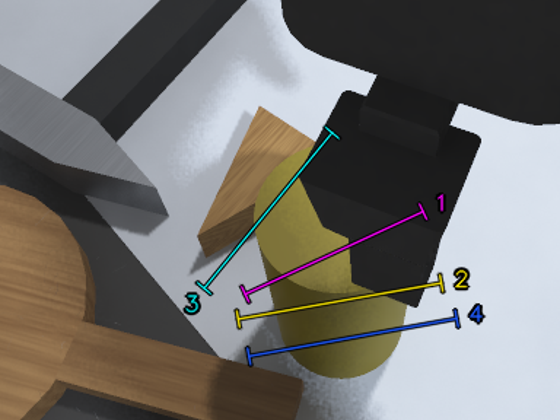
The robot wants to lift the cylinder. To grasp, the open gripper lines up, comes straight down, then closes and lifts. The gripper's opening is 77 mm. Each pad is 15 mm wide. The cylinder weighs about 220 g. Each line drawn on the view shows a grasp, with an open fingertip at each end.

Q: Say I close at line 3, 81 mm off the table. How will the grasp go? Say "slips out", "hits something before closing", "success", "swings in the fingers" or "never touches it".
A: slips out
